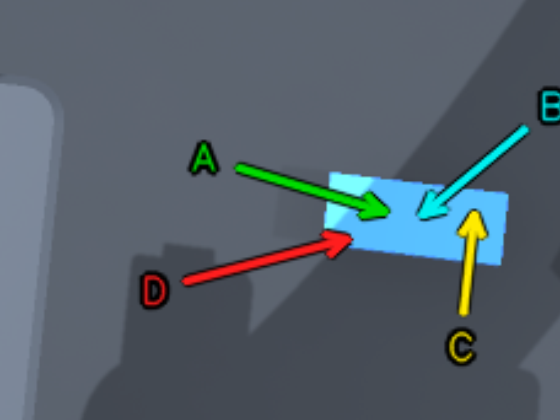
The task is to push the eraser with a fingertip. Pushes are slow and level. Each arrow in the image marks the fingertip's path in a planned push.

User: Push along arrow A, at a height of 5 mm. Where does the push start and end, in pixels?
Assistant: From [239, 167] to [383, 211]

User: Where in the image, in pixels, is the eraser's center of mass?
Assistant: [414, 219]

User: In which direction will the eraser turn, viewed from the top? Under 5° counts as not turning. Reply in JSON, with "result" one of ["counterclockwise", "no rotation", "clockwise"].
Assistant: {"result": "no rotation"}
